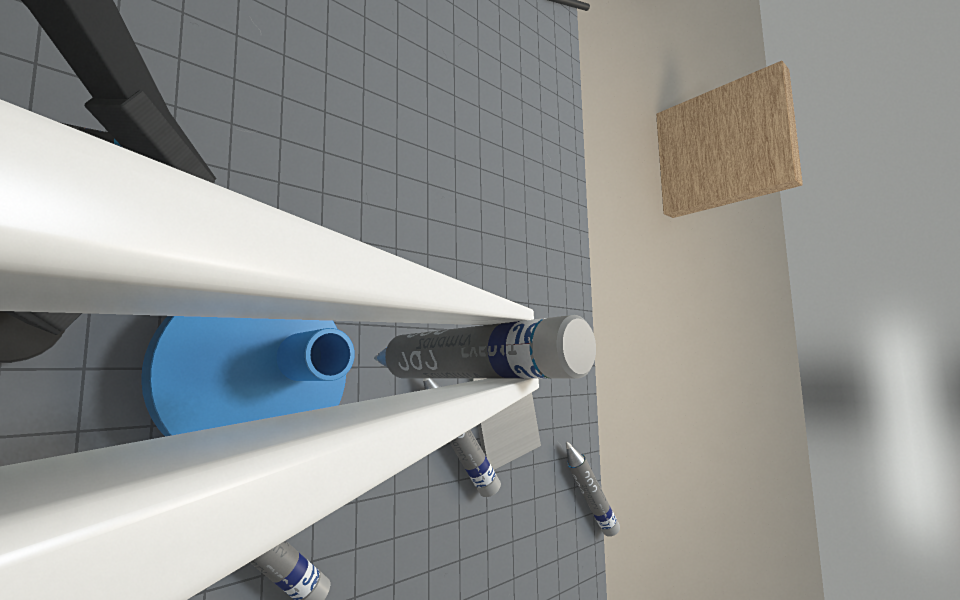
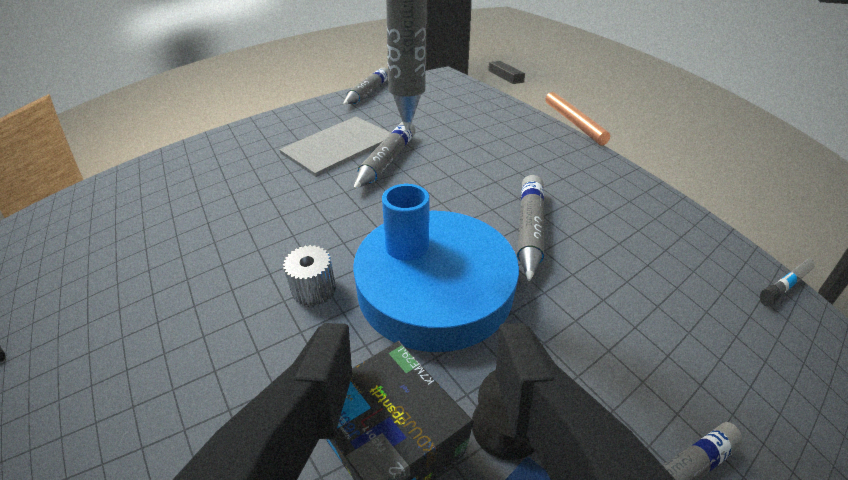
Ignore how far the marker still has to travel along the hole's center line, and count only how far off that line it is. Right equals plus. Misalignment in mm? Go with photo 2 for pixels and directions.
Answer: 1 mm
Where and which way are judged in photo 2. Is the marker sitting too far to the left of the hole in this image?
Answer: No
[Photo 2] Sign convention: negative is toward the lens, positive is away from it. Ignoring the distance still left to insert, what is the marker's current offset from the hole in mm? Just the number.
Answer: 3
